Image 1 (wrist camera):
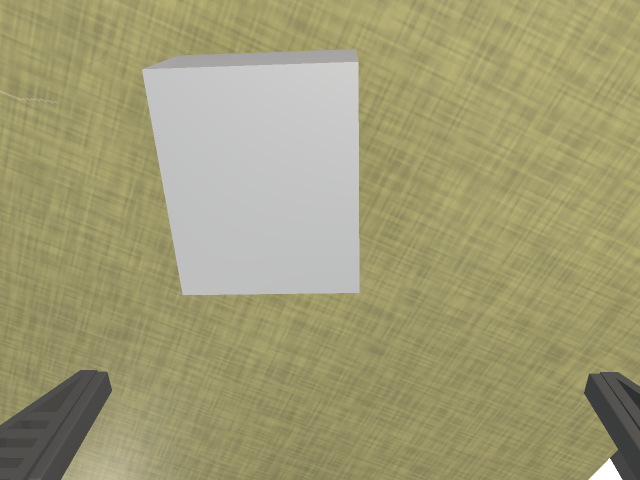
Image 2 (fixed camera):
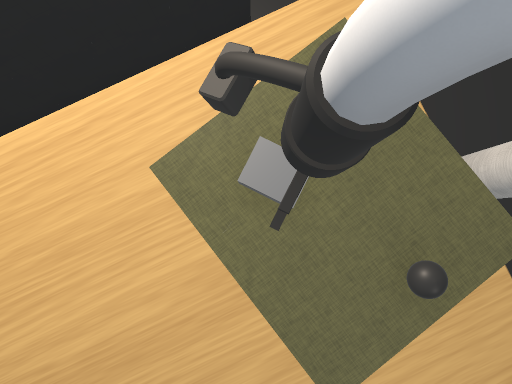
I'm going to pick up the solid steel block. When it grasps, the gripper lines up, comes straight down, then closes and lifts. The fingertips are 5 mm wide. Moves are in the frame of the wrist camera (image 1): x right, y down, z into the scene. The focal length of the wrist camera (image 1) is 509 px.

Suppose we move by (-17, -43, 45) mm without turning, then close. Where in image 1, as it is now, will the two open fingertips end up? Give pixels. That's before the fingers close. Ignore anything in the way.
(115, 186) and (438, 182)

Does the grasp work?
Yes.

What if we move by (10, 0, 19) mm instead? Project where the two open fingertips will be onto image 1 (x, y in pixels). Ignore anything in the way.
(188, 357) and (587, 358)

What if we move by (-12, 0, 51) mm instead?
(141, 332) and (453, 333)

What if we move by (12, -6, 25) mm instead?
(200, 327) and (578, 327)
